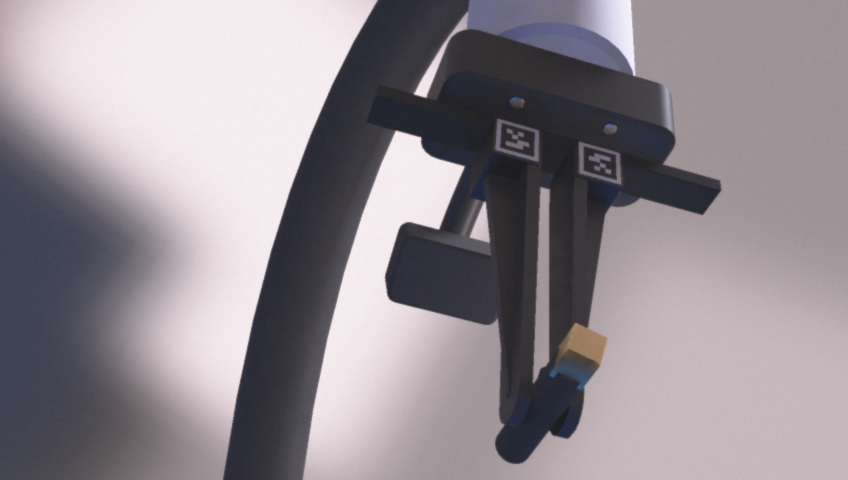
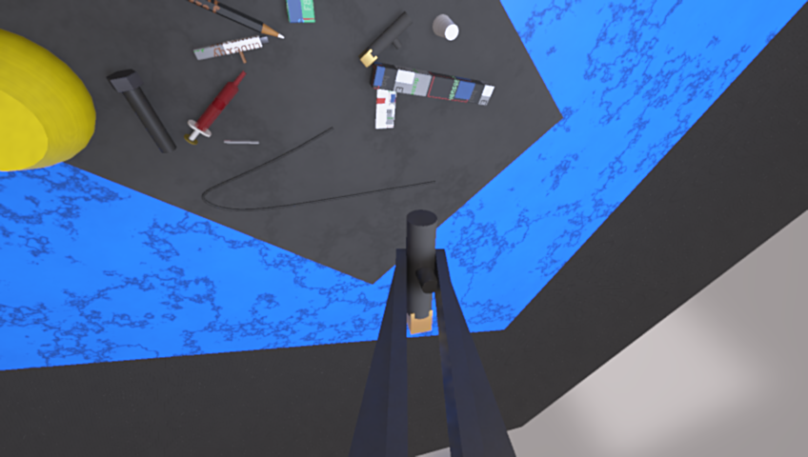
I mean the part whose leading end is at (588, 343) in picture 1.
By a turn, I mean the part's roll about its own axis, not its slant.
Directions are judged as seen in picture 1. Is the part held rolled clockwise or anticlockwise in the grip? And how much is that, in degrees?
14 degrees clockwise

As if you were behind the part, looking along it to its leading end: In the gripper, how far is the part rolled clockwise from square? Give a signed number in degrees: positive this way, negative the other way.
-14
